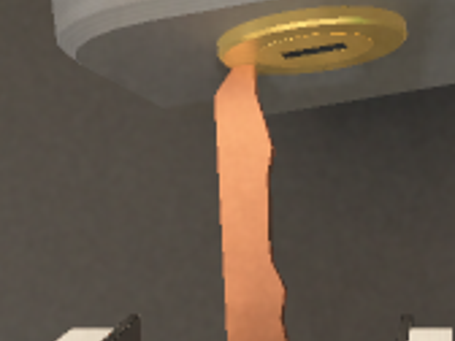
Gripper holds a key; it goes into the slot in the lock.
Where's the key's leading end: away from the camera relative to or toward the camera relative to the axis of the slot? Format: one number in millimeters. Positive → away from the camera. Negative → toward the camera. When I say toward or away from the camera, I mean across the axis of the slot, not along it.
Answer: 3.1
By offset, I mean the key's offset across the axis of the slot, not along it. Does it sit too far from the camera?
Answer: Yes.
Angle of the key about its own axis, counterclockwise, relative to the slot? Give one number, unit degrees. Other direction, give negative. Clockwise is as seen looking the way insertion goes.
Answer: -6
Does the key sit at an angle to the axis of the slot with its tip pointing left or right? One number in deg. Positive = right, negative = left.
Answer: 4
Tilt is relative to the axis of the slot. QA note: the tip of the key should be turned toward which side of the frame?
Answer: Left
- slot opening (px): [314, 50]
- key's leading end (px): [245, 67]
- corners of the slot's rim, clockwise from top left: [279, 53], [343, 41], [348, 48], [286, 58]
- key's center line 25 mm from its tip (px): [258, 306]
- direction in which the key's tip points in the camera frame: [-0.07, -0.99, 0.10]
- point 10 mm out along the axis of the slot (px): [327, 145]
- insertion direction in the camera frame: [-0.15, -0.98, 0.11]
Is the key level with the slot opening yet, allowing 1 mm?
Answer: yes
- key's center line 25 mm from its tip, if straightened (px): [276, 304]
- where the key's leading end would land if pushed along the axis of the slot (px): [245, 66]
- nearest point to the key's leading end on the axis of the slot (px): [314, 52]
